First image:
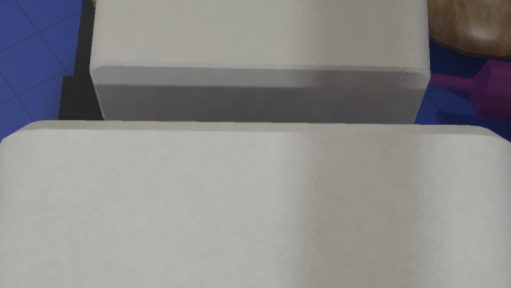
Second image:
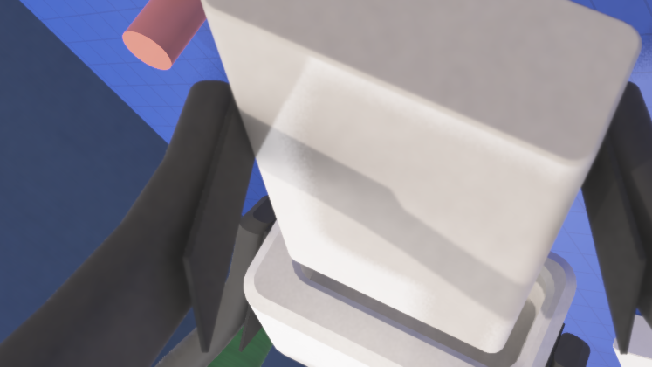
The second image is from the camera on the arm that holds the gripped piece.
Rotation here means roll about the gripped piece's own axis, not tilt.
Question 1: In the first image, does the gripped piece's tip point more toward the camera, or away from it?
toward

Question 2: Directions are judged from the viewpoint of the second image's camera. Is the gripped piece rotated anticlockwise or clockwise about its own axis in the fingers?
clockwise
